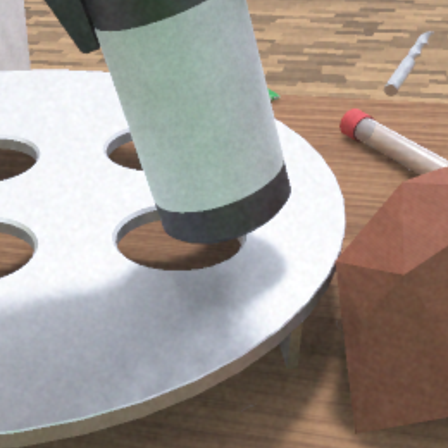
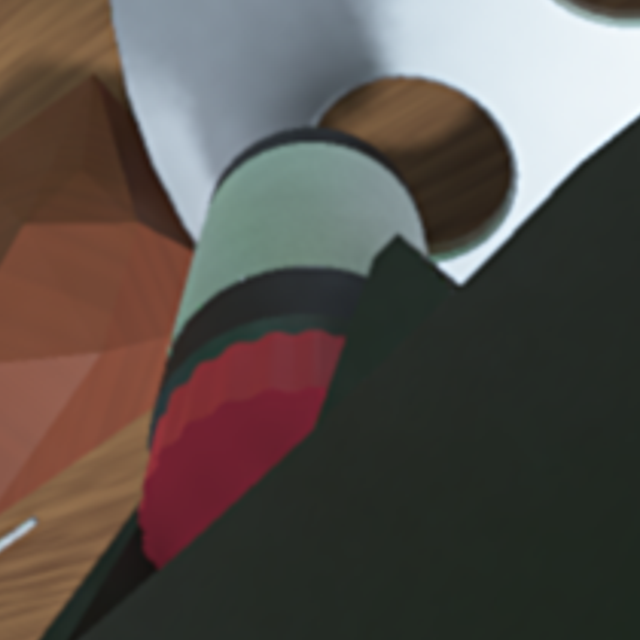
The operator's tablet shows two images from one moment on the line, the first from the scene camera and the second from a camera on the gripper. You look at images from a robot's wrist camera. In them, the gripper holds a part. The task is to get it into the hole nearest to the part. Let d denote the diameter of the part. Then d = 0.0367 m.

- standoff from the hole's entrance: 12 mm
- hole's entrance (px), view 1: (178, 234)
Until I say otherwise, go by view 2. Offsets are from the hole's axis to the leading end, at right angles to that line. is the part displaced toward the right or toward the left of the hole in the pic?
toward the left
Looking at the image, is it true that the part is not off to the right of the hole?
Yes
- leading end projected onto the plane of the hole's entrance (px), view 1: (225, 249)
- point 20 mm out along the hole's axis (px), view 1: (179, 172)
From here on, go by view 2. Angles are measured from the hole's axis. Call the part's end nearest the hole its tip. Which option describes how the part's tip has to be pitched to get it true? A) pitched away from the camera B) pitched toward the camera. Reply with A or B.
B
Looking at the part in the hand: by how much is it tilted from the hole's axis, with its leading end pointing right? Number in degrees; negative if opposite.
-8
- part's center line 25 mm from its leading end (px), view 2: (310, 283)
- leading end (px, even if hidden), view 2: (311, 223)
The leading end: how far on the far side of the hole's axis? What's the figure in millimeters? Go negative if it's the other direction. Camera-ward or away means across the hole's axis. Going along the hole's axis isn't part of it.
+9
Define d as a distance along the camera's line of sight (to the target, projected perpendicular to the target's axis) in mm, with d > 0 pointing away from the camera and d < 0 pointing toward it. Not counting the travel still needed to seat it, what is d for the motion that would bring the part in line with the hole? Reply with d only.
-9
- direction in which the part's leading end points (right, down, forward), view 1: [0.34, 0.75, 0.57]
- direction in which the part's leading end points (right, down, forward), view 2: [0.02, -0.22, 0.97]
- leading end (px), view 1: (227, 211)
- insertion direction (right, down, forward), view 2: [0.22, -0.41, 0.88]
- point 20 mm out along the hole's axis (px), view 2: (391, 235)
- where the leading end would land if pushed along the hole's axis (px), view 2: (325, 188)
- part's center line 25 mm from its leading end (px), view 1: (203, 129)
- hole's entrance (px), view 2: (408, 174)
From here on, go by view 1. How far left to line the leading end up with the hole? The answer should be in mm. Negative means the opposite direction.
+14
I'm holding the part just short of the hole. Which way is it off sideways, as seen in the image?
Right.
